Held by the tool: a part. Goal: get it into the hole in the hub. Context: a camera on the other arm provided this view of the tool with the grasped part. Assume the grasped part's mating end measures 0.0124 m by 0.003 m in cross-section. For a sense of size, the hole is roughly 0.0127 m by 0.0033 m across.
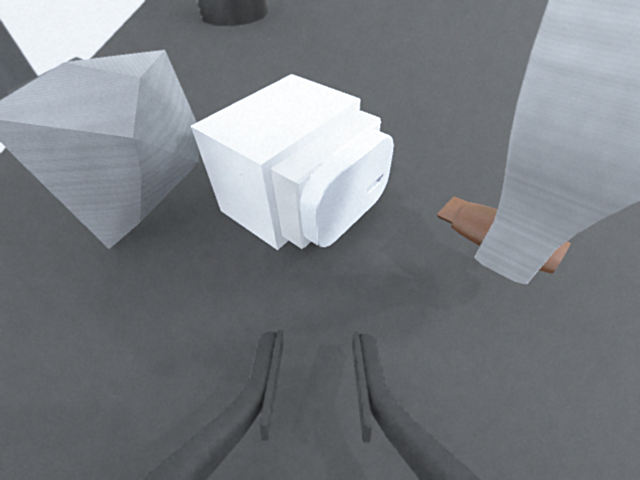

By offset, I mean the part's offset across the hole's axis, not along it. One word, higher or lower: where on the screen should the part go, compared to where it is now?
lower
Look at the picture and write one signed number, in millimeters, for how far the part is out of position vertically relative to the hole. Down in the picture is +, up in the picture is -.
-3.5 mm
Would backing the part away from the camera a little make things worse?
No
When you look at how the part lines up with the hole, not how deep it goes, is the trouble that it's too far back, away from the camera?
No
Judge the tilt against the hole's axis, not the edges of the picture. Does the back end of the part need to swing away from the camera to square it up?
Yes
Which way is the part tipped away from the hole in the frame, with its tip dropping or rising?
dropping
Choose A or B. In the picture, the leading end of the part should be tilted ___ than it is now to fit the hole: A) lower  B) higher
B
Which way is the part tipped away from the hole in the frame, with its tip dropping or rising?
dropping
